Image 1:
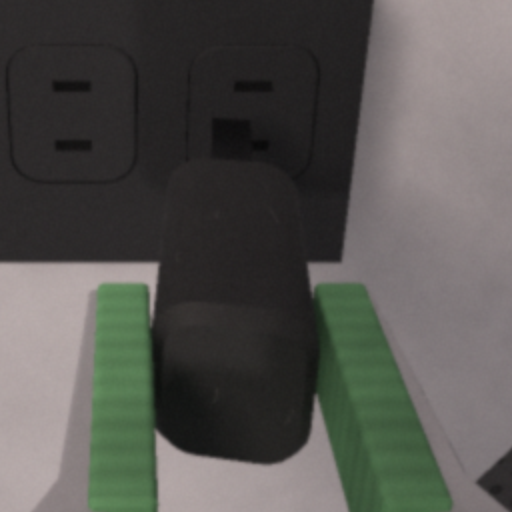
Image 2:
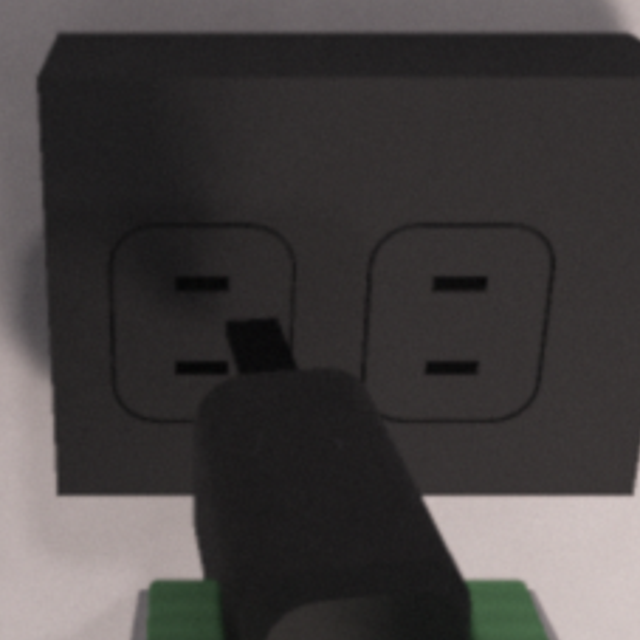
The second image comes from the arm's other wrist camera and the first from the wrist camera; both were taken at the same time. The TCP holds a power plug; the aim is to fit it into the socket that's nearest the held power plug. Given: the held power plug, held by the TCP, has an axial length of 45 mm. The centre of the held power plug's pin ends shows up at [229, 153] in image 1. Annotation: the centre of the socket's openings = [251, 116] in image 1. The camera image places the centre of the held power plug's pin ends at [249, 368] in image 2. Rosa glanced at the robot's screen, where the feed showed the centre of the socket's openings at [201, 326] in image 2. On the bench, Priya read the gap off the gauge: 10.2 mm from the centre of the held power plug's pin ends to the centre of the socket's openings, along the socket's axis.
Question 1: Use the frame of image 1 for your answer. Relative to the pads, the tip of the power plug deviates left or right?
right
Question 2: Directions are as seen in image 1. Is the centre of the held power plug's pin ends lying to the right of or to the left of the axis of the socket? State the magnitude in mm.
6 mm left
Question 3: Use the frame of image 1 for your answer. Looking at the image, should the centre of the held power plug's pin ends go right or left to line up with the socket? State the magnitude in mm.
6 mm right
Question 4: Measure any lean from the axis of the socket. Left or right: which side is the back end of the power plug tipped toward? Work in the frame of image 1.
Left
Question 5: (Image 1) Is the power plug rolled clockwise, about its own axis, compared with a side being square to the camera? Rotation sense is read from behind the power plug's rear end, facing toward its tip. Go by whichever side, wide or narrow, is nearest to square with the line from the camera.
yes
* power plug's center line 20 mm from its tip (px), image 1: [230, 237]
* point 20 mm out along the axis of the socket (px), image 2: [204, 423]
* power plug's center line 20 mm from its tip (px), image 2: [287, 481]
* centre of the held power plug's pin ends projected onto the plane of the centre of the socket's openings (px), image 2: [244, 323]
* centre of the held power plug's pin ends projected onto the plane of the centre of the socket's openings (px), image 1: [221, 119]
